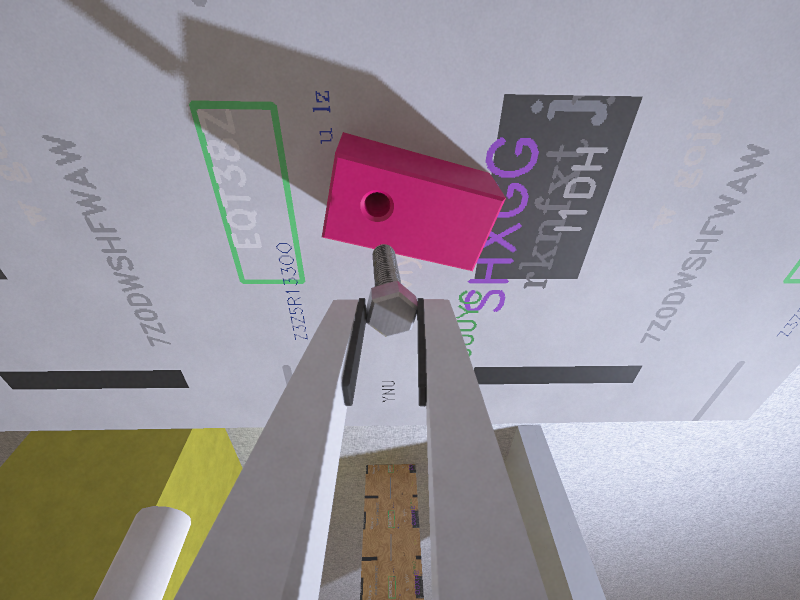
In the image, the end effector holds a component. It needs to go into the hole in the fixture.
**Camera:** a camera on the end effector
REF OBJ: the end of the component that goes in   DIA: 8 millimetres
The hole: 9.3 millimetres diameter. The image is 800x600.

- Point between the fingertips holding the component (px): [391, 307]
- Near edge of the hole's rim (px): [377, 193]
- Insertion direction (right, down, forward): [-0.03, -0.61, 0.79]

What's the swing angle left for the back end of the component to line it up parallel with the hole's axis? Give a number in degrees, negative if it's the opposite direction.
4

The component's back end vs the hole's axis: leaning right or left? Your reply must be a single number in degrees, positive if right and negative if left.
4

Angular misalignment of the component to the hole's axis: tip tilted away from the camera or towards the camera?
Away

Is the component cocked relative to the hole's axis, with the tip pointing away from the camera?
Yes
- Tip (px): [383, 254]

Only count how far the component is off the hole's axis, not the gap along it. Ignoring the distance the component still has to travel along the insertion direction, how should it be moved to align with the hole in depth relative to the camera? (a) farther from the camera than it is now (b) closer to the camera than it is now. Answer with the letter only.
b

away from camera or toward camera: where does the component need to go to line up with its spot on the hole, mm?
toward camera, 12 mm
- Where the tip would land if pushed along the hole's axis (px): [383, 238]

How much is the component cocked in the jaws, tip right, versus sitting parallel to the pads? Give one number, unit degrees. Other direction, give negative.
-7
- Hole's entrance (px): [377, 206]
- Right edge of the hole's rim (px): [390, 207]
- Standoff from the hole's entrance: 12 mm
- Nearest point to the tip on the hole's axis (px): [376, 221]
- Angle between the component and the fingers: 8 deg
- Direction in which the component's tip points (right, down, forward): [-0.10, -0.53, 0.84]
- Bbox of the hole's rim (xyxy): [364, 193, 390, 218]

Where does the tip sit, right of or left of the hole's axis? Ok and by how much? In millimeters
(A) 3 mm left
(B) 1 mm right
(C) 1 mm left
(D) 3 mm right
D

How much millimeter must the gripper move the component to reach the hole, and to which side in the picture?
3 mm to the left
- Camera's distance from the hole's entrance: 13.8 cm
